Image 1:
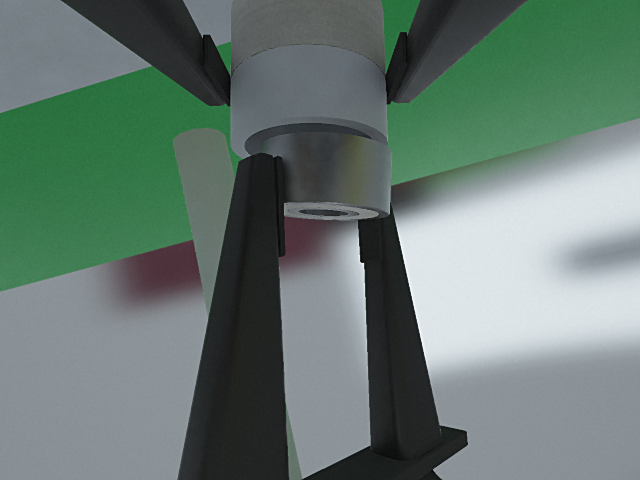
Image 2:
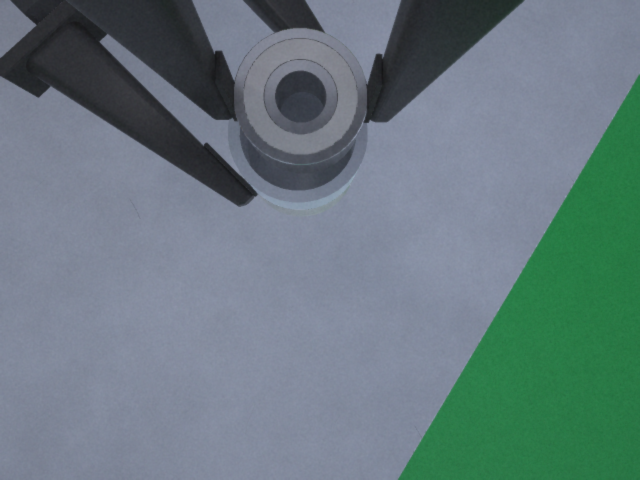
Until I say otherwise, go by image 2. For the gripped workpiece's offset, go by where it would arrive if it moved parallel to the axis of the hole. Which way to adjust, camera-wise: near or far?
Near.
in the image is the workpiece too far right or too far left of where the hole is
too far right
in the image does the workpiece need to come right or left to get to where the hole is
left
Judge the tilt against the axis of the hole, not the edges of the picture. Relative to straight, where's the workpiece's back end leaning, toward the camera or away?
It's leaning toward the camera.
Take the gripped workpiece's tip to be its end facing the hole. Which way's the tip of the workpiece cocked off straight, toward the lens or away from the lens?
Away
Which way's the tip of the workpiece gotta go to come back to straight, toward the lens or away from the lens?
Toward
